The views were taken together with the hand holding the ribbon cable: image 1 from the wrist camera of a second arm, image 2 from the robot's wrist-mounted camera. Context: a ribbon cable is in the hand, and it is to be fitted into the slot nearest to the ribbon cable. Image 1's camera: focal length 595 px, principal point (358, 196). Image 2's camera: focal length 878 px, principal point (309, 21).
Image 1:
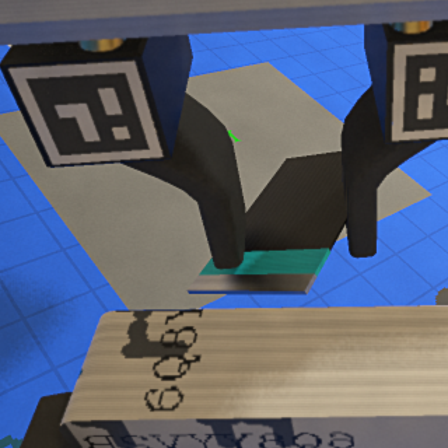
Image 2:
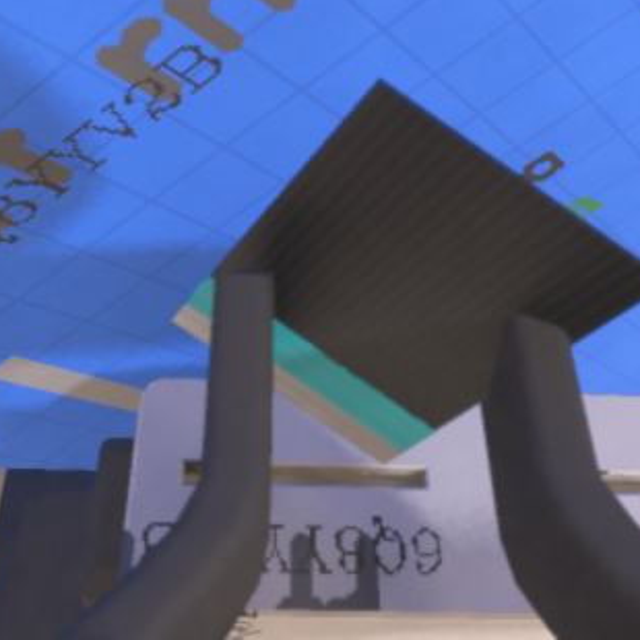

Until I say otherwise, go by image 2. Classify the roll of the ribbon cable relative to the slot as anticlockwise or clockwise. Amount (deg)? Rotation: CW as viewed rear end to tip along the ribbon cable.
23° clockwise
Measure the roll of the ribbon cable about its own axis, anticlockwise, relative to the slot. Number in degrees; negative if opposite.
-23
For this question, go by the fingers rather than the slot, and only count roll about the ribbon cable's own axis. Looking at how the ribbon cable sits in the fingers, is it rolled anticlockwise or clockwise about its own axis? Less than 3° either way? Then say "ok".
clockwise
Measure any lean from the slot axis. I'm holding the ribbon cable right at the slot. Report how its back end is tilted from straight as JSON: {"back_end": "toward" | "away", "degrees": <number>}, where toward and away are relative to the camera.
{"back_end": "away", "degrees": 6}
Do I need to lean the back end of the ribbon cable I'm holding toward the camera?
Yes.
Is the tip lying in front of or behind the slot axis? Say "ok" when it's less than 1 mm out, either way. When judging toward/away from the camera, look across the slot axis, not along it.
behind
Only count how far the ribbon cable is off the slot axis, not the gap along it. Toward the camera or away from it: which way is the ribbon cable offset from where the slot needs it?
Away
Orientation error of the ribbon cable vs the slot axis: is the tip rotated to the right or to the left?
left
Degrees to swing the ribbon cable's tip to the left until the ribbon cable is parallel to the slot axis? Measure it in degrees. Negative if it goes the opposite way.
-20
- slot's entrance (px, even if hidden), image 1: (255, 361)
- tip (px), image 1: (243, 292)
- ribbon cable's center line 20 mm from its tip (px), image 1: (292, 217)
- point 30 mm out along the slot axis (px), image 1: (274, 220)
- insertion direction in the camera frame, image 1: [0.01, 0.68, -0.73]
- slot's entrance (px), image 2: (305, 474)
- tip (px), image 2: (279, 389)
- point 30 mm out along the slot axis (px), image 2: (340, 364)
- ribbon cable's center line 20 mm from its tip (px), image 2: (376, 307)
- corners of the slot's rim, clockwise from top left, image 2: (183, 461), (425, 468), (427, 487), (182, 481)
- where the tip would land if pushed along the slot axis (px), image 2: (268, 443)
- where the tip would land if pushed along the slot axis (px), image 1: (229, 373)
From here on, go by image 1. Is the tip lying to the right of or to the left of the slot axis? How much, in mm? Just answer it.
3.6 mm left
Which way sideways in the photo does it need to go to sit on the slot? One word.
right
